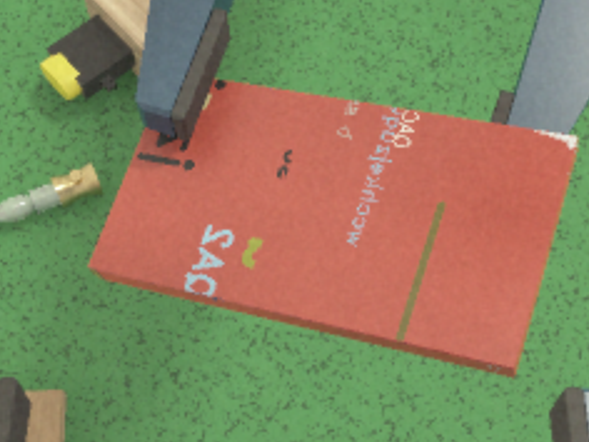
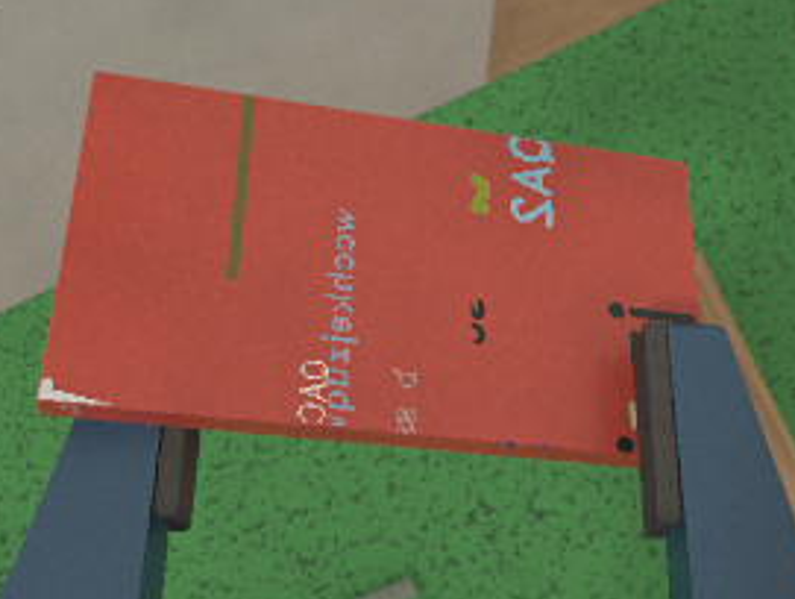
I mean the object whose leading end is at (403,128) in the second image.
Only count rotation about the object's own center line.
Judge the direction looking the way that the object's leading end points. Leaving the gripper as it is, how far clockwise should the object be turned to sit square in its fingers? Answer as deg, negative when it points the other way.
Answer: -14

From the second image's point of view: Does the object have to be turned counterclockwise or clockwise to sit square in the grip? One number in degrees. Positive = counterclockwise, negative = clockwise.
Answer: +14

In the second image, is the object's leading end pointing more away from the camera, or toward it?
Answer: Away

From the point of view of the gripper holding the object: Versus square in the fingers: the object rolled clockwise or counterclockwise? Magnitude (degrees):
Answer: 14° clockwise
